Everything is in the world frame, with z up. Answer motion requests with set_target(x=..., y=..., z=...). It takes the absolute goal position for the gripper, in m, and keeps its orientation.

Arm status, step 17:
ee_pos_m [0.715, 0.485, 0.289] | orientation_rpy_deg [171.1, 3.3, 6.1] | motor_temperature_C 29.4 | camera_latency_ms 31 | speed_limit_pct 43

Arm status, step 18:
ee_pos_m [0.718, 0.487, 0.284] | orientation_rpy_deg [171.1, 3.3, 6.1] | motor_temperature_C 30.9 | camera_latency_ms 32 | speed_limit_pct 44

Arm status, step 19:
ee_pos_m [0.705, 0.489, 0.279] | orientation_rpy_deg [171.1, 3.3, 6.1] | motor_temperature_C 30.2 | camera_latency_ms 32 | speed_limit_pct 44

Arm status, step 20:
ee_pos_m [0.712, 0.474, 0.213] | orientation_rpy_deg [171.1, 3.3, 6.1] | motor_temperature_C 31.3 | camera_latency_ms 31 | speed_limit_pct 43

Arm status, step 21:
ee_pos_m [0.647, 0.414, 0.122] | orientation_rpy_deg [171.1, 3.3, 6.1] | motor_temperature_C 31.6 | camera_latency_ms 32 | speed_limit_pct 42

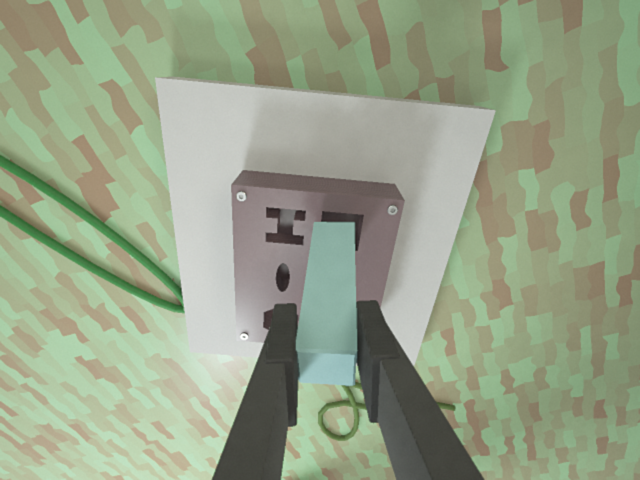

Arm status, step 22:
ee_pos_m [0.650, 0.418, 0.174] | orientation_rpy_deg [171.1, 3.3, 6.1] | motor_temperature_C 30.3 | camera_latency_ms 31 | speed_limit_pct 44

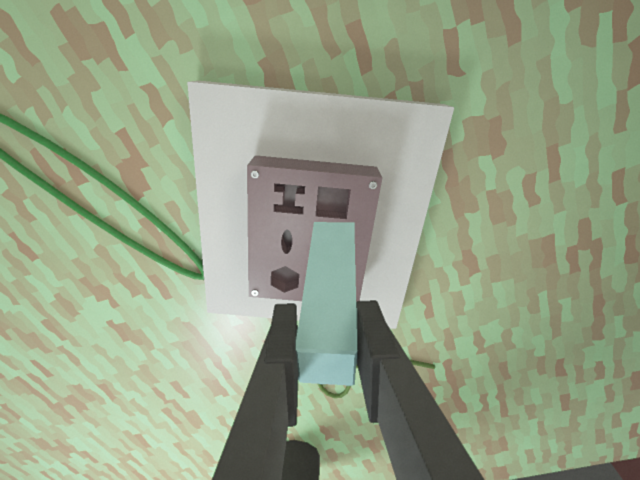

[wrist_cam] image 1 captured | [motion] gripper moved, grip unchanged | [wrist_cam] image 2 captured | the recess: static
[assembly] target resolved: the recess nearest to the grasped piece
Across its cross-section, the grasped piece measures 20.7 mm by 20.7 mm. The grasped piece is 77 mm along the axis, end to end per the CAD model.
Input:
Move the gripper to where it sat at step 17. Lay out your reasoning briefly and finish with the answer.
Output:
Now at [0.650, 0.418, 0.174]
Move by [0.065, 0.067, 0.115]
x: 0.650 + 0.065 = 0.715
y: 0.418 + 0.067 = 0.485
z: 0.174 + 0.115 = 0.289
Answer: set_target(x=0.715, y=0.485, z=0.289)
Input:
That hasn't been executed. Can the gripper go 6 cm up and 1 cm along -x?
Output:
set_target(x=0.640, y=0.418, z=0.234)
